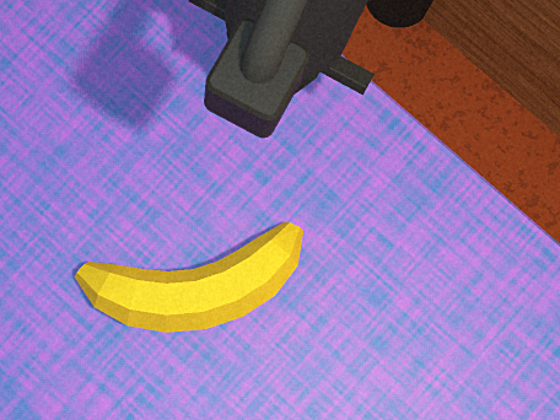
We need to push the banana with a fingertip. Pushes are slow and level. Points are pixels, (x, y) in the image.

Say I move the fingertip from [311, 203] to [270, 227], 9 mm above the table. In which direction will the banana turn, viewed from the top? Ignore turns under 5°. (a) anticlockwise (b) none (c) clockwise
b
